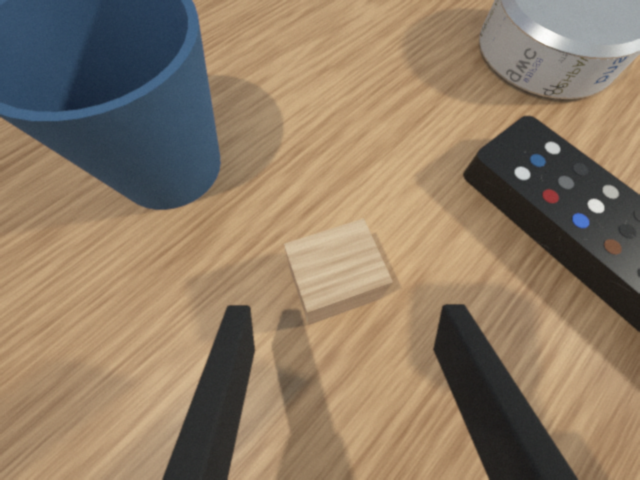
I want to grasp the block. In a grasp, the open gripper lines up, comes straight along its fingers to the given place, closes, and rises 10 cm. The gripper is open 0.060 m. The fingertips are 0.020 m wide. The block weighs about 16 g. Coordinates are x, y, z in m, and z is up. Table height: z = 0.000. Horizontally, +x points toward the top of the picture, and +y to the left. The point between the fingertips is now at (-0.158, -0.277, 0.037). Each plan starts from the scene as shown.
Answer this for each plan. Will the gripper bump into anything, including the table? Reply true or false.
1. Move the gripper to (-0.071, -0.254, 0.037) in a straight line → true
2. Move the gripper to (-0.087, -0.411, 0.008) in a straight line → true
